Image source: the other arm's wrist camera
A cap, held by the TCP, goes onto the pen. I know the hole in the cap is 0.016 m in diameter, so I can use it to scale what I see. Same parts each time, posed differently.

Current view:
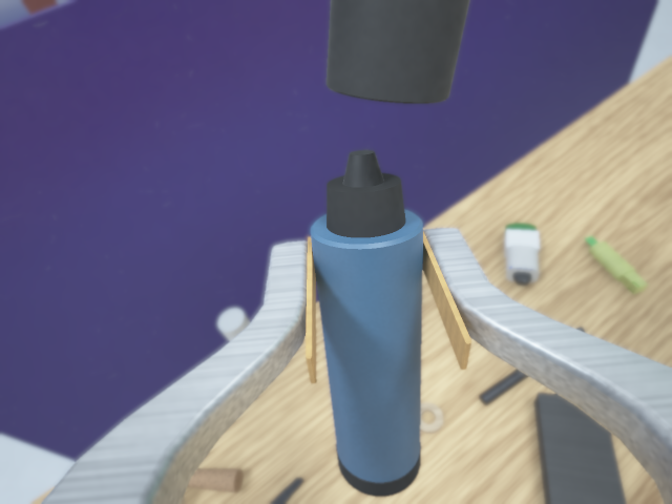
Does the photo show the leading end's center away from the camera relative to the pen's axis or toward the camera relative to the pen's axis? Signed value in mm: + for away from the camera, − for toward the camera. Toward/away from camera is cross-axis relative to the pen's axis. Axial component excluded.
-3.1

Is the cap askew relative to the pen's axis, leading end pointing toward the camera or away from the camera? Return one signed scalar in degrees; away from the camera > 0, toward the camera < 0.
6
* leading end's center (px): (386, 91)
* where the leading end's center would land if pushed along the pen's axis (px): (388, 154)
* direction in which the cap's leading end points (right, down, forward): [-0.07, 0.84, 0.53]

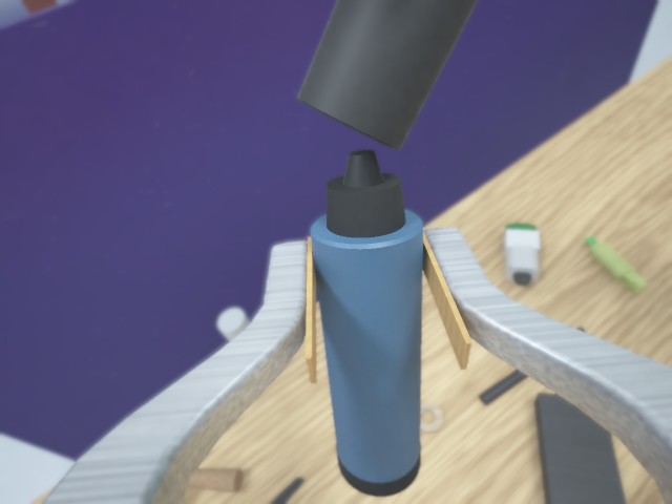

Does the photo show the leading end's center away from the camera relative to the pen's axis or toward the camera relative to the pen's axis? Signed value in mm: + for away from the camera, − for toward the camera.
-1.2

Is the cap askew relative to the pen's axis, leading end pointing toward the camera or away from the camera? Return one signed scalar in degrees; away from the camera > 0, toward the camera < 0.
-6
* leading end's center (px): (348, 125)
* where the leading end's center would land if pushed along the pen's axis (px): (350, 154)
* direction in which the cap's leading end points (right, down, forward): [-0.43, 0.84, 0.32]

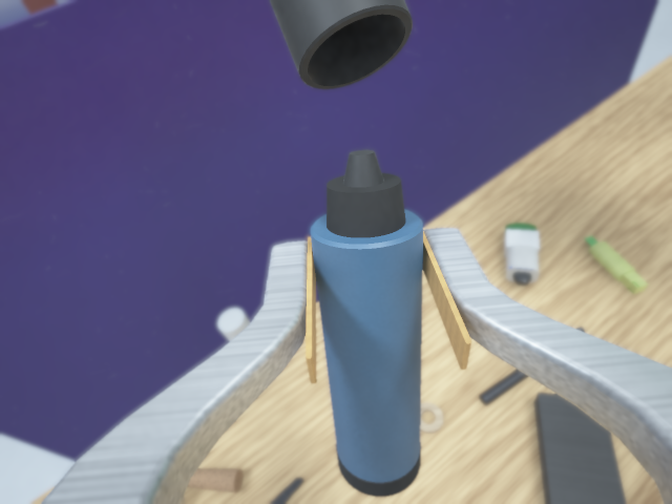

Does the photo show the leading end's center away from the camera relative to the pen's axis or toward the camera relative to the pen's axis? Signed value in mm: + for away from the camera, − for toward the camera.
-0.4

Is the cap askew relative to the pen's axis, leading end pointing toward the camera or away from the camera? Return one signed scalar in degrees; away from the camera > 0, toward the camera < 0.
-27
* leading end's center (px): (356, 54)
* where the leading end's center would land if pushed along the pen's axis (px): (361, 152)
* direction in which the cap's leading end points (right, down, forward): [0.37, 0.93, -0.06]

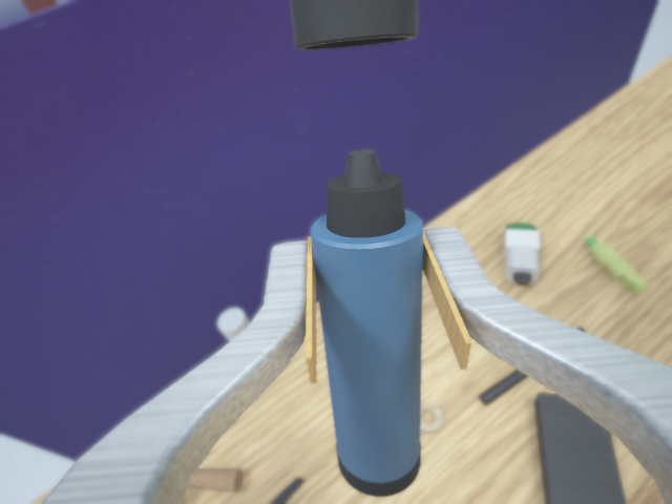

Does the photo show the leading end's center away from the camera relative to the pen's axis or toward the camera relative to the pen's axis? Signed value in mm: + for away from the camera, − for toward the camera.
0.0

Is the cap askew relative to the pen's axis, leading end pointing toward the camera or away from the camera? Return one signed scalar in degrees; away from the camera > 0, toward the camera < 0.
0
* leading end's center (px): (355, 43)
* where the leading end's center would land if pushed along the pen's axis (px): (361, 152)
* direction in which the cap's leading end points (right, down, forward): [0.08, 0.90, 0.43]

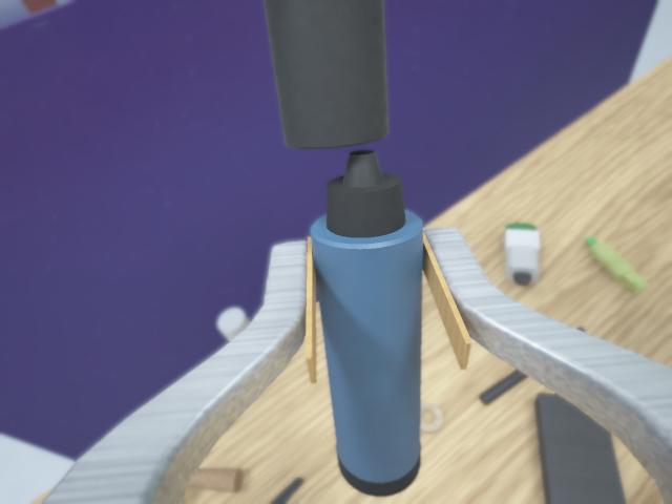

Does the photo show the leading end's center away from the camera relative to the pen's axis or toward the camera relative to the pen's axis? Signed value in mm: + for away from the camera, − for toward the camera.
4.1

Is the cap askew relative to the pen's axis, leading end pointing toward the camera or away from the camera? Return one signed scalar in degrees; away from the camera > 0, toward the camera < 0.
0
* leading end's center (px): (336, 138)
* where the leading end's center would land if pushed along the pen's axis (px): (337, 149)
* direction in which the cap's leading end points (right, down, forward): [0.10, 0.90, 0.42]

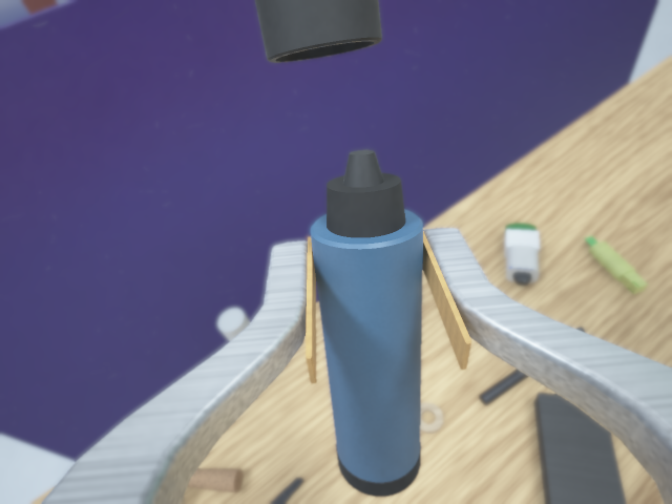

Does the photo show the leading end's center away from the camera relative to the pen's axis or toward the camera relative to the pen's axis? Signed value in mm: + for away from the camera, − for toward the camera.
2.6

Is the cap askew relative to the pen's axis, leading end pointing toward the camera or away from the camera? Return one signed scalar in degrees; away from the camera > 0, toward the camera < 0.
-3
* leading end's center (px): (324, 52)
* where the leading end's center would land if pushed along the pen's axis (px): (333, 151)
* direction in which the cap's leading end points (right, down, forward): [0.16, 0.91, 0.38]

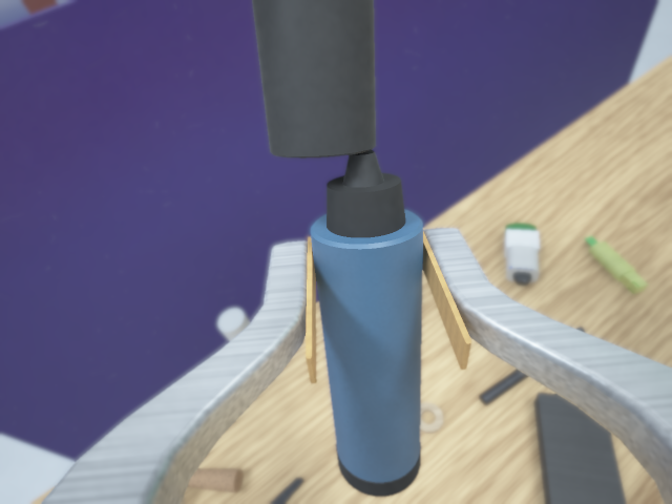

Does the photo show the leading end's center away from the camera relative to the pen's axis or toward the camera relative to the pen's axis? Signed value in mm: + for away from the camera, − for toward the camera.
2.2

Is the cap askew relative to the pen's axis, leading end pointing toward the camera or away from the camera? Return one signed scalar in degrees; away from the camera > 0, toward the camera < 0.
-3
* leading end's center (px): (323, 149)
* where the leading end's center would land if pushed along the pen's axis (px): (323, 153)
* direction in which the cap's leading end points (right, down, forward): [0.06, 0.92, 0.39]

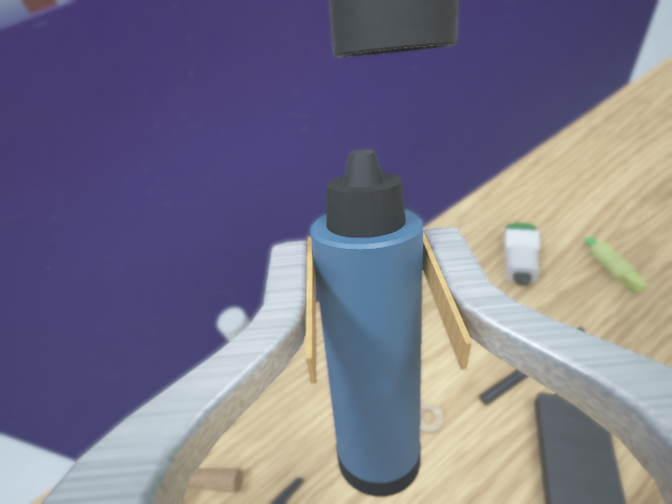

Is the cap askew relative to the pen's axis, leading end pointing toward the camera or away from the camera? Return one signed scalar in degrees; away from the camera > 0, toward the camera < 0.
0
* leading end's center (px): (393, 51)
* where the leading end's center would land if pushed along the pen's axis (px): (395, 149)
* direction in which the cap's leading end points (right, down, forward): [0.08, 0.90, 0.43]
